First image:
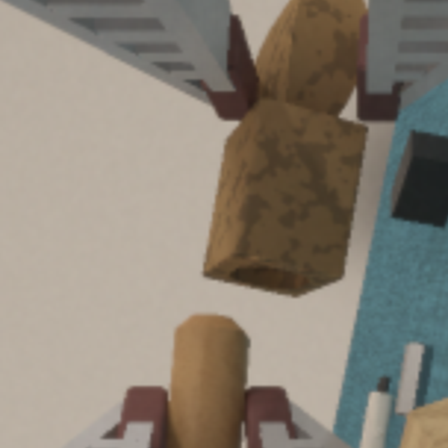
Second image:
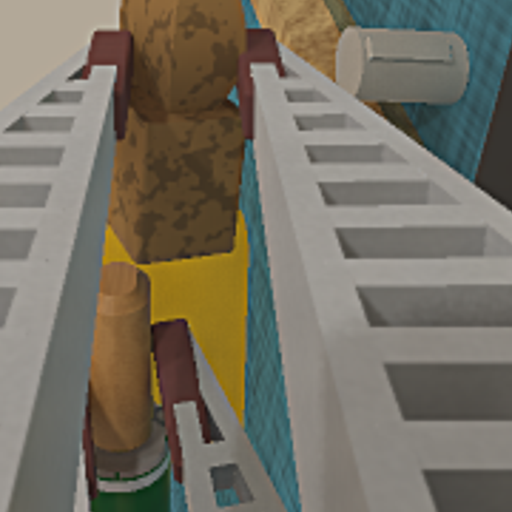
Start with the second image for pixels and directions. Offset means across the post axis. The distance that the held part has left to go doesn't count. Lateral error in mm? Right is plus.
7.0 mm

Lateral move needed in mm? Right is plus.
-7.0 mm

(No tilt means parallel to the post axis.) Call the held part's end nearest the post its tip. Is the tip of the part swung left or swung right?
It's swung left.

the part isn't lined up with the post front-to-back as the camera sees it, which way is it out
back, away from the camera

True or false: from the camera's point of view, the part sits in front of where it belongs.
False

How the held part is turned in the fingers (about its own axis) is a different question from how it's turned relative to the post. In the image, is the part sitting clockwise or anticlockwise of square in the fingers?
anticlockwise

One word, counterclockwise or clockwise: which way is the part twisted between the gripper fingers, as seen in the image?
counterclockwise

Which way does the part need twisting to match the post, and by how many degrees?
Clockwise, 23.0°
